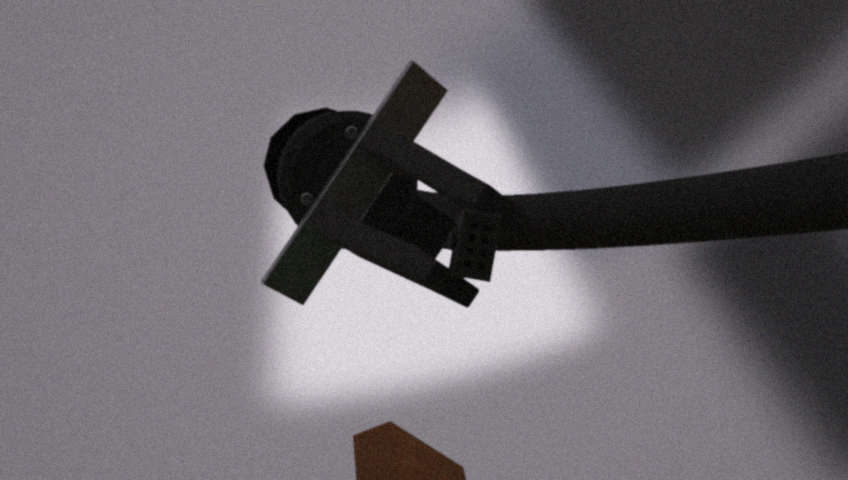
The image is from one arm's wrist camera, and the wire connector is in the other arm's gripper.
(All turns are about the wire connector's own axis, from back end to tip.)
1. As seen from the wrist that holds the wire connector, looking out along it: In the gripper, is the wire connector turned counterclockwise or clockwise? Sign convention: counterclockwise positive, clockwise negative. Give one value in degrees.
-24
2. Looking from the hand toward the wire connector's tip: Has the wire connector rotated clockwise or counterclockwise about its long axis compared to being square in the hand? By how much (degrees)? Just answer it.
clockwise, 24°
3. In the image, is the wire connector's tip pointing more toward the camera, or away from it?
toward
